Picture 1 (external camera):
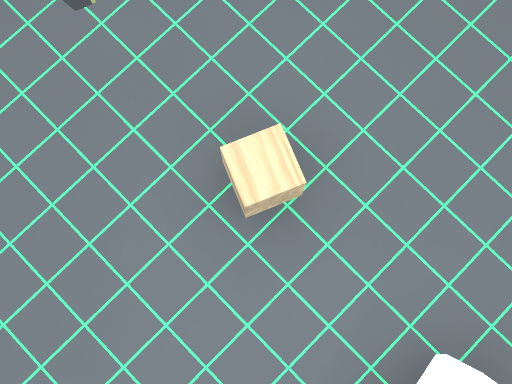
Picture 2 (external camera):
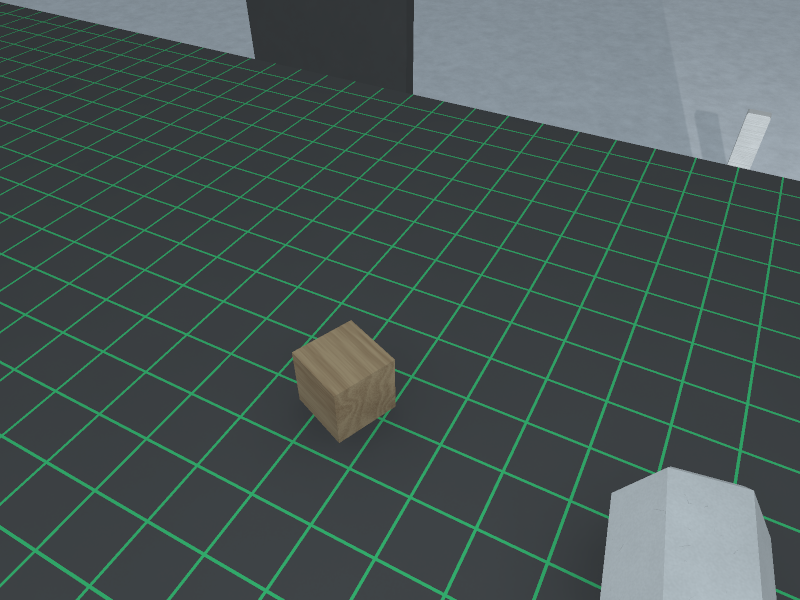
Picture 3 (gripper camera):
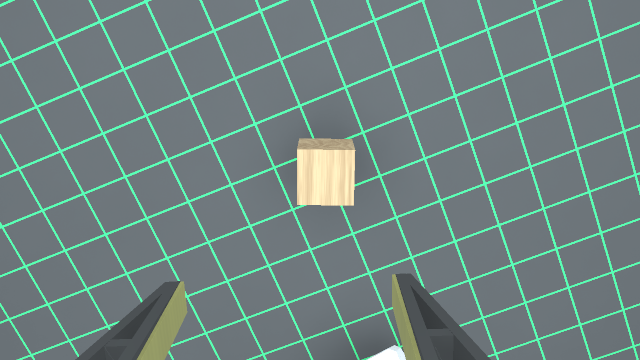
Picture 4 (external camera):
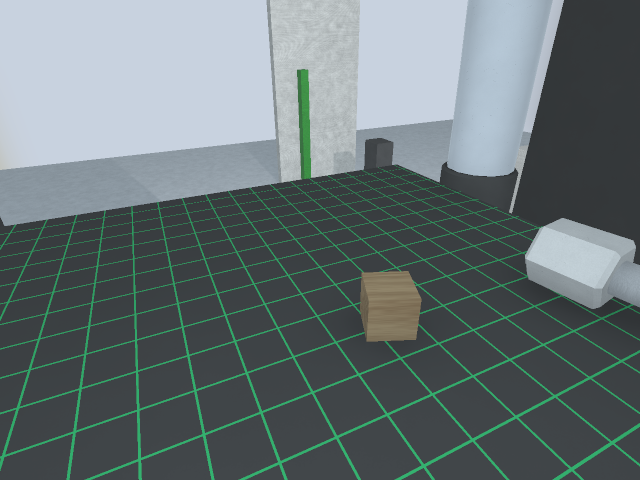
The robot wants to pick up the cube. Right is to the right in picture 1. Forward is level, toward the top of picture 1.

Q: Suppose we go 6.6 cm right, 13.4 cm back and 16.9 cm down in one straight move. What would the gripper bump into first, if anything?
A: The dumbbell
